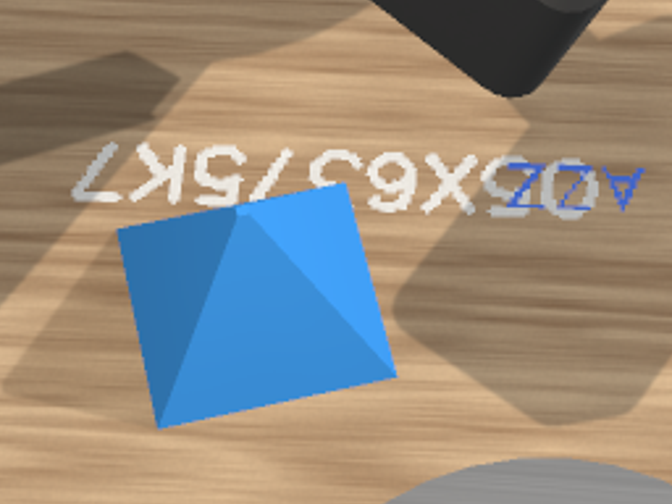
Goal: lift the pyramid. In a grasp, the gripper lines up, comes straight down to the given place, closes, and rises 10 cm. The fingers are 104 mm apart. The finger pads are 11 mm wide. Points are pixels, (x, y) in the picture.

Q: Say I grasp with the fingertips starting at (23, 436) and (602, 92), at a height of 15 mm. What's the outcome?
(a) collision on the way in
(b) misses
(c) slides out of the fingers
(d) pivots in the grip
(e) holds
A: c
